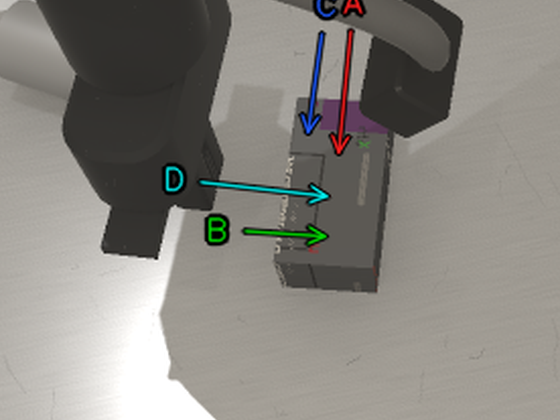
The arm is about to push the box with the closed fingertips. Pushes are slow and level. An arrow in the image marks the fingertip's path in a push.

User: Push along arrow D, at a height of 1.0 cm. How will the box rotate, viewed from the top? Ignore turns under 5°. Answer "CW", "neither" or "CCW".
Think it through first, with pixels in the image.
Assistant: The push goes from [200, 182] to [326, 196].
In the image, it goes mostly right.
The center of mass is at [336, 194].
The push's line passes through the center of mass.
Pushing right, through the center of mass, slides it with almost no turn.
Answer: neither
